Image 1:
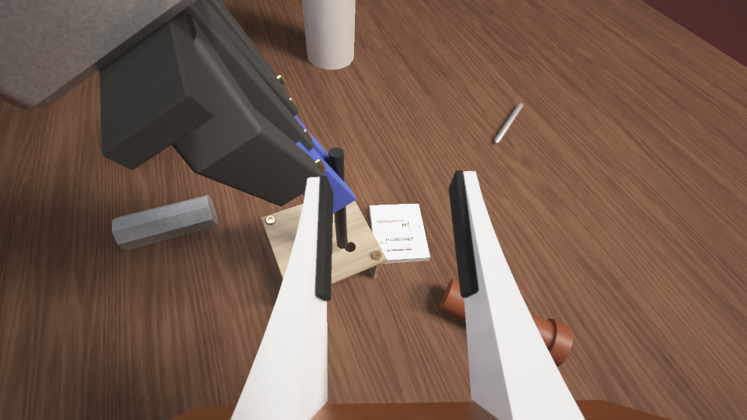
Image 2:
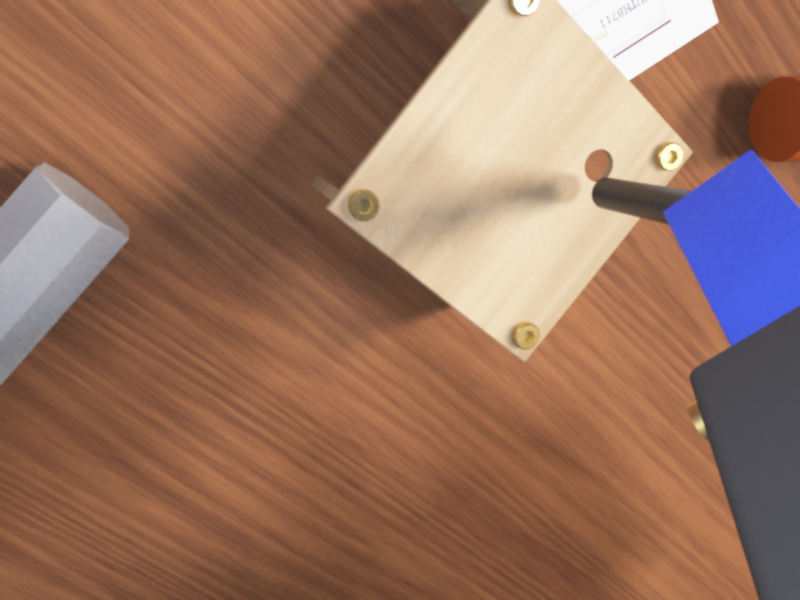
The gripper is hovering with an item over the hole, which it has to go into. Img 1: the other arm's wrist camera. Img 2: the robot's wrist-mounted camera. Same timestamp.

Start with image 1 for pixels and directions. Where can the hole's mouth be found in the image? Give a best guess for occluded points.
(350, 246)
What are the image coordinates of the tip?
(342, 244)
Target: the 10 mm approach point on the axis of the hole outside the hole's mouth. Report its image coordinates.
(350, 239)
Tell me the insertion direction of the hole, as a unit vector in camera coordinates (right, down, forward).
[-0.09, 0.54, 0.83]
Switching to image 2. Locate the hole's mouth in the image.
(598, 165)
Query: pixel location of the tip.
(606, 193)
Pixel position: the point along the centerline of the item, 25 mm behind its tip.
(668, 205)
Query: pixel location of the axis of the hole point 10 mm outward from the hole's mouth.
(623, 171)
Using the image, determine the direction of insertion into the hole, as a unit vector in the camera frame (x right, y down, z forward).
[-0.31, -0.29, 0.91]
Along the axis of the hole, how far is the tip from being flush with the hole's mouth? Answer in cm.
0.93 cm
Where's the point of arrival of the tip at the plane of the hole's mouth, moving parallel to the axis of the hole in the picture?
(584, 186)
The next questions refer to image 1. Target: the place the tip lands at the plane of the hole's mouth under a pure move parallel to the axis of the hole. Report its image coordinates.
(342, 250)
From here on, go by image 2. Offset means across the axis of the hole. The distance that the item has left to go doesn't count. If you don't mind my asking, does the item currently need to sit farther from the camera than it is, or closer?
farther
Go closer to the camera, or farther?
Farther.
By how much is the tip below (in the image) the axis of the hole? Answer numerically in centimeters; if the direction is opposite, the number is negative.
0.55
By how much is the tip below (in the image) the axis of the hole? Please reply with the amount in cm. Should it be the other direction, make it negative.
0.55
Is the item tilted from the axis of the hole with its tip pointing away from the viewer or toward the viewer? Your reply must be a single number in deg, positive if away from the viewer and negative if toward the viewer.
6
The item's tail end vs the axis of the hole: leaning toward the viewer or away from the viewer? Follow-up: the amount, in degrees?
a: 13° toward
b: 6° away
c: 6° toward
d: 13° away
c
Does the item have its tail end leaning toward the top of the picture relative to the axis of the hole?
Yes
